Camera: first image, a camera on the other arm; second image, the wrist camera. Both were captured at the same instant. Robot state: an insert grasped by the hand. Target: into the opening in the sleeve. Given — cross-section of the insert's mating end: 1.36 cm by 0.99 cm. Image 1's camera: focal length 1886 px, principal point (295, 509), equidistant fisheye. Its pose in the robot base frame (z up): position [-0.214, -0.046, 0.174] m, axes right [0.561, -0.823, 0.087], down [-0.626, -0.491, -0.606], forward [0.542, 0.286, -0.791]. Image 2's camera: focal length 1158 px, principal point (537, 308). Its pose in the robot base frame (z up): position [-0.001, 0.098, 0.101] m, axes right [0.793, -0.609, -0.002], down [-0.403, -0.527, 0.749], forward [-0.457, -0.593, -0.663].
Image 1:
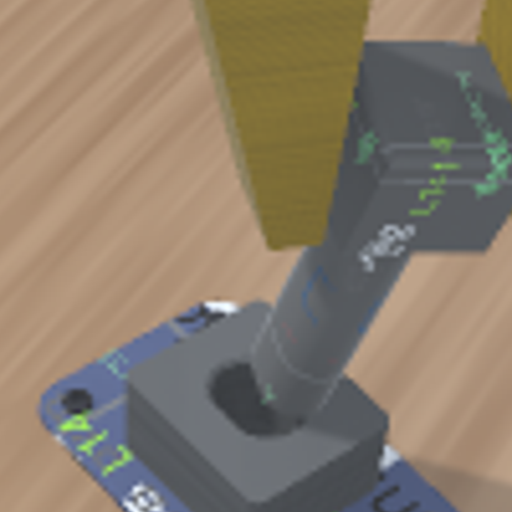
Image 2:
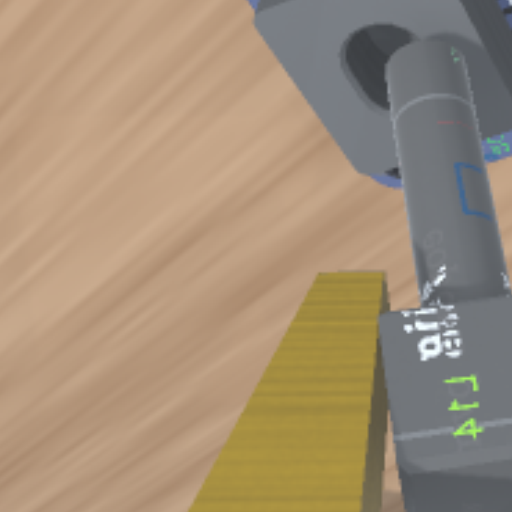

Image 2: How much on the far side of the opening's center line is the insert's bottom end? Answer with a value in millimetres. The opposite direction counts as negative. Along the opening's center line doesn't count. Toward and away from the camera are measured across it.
-2
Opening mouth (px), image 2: (393, 73)
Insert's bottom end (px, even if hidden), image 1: (286, 378)
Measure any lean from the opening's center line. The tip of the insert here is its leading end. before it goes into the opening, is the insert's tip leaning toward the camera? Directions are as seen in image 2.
yes
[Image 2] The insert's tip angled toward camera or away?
toward
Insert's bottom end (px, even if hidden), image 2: (425, 74)
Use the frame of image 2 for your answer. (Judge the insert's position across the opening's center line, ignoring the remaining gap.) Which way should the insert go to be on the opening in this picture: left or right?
left
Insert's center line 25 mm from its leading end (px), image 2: (454, 234)
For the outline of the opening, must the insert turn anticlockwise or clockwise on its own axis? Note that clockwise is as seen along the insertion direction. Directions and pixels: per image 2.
Anticlockwise
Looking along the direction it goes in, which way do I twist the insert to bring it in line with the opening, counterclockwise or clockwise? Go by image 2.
Twist it 23° counterclockwise.
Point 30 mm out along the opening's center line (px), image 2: (369, 241)
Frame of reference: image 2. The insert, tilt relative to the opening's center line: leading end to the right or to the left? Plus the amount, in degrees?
12° left
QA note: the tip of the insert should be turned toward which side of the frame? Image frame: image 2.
Right
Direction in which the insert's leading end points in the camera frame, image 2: [-0.18, -0.84, 0.52]
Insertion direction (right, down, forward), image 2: [0.00, -0.75, 0.66]
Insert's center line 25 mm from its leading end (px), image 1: (347, 268)
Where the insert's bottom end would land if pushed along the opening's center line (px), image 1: (285, 385)
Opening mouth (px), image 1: (257, 396)
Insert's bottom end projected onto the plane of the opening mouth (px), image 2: (426, 67)
